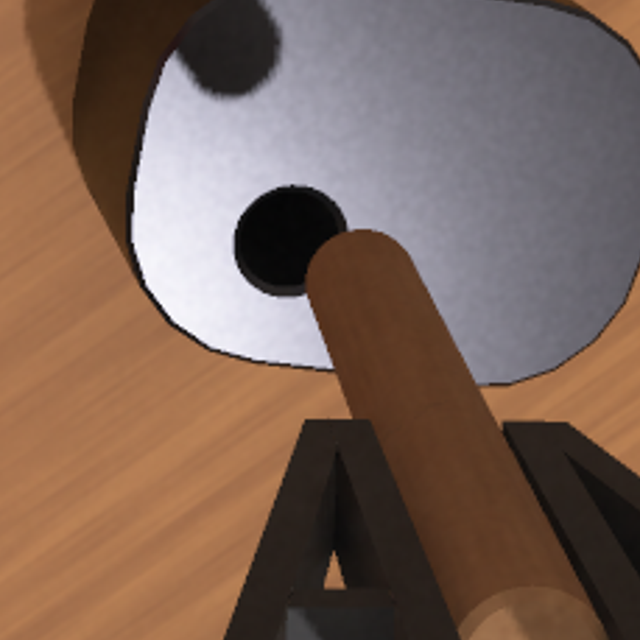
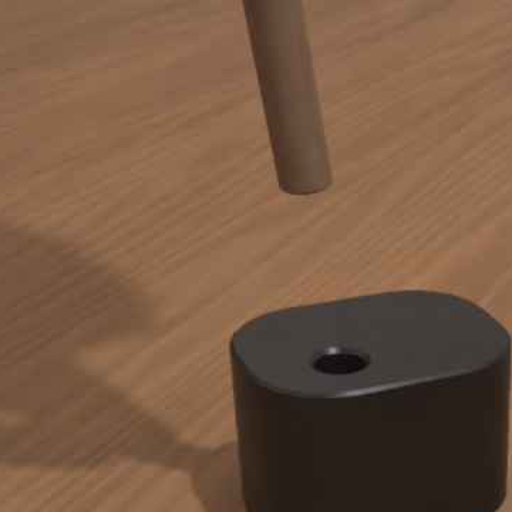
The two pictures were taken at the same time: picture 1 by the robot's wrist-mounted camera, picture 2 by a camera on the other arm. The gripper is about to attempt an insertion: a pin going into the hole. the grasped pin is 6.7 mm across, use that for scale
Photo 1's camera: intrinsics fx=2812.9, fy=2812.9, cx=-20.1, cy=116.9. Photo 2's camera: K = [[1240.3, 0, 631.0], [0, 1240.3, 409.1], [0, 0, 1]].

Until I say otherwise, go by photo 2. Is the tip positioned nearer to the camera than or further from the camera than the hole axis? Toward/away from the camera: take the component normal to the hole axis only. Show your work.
Photo 2: tip at (306, 186), hole at (340, 360)
Photo 1: tip at (360, 280), hole at (291, 241)
Let g be the gap along the axis, d the offset away from photo 2's camera, and s the offset to the right in photo 2
s ≈ -3.2 mm
In photo 2 it looks 22.3 mm out along the axis: 0.89 g + 0.45 d = 22.3
In photo 1 it looks 2.0 mm across the axis (right is positive): 0.9 d + 0.43 s = 2.0
Solving: g = 23.2 mm, d = 3.8 mm
So: Further
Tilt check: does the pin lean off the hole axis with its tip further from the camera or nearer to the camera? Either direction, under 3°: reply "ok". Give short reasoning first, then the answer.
If it were straight, the pin would be seen about 71° from end-on
It's seen about 70° from end-on
Its tail end leans 71 - 70 = 1° nearer to the camera, so its tip points further from the camera
So: ok
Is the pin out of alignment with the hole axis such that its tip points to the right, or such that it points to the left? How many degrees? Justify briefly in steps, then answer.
Tip at (306, 186)
20 mm back along its center line: (277, 27)
If it were straight, that would be at (298, 26)
The difference has a component of 21.6 px to the left
At about 8.69 px/mm, that's 21.6 / 8.69 = 2.5 mm
Its tail end leans asin(2.5 / 20) = 7° that way, so its tip points to the right
So: 7° right
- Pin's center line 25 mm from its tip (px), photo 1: (419, 414)
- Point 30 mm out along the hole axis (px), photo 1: (403, 394)
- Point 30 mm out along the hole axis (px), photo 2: (331, 142)
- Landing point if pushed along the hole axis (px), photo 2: (314, 349)
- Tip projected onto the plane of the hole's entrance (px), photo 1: (278, 174)
